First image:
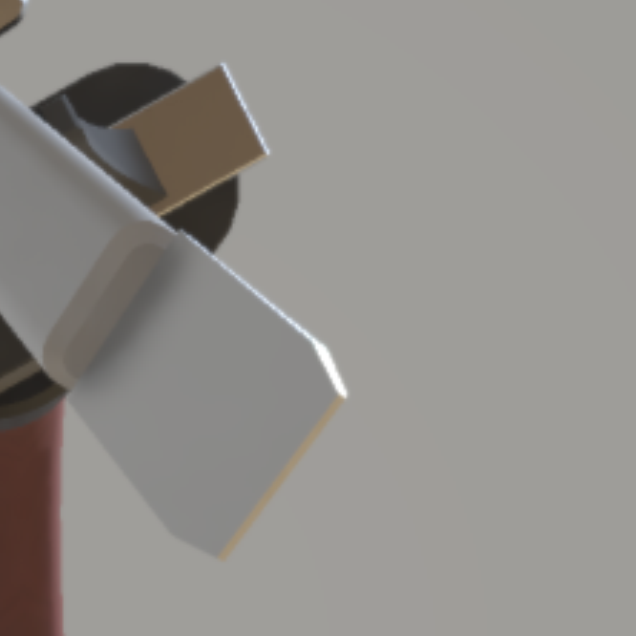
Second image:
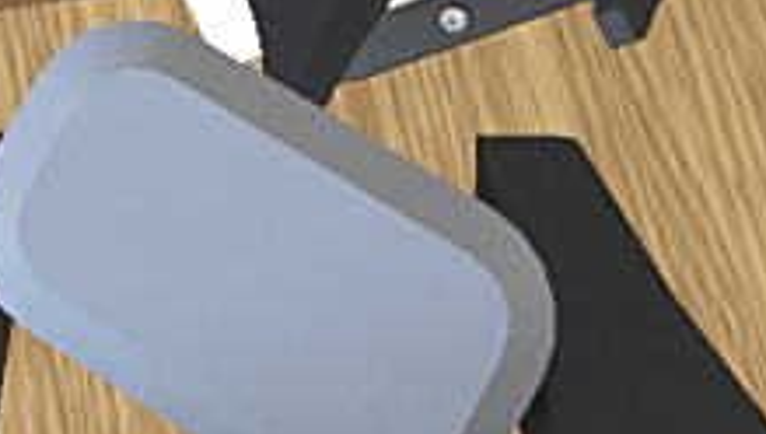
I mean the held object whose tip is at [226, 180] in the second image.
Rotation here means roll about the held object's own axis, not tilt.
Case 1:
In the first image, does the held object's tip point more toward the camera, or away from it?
Toward
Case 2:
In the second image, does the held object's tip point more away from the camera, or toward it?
Away
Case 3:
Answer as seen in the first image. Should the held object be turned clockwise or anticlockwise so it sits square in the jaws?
Clockwise
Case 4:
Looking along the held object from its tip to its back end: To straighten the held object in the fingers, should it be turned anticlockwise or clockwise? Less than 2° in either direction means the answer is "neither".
Clockwise
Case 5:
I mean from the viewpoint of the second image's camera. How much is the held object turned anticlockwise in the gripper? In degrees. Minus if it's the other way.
-30.7
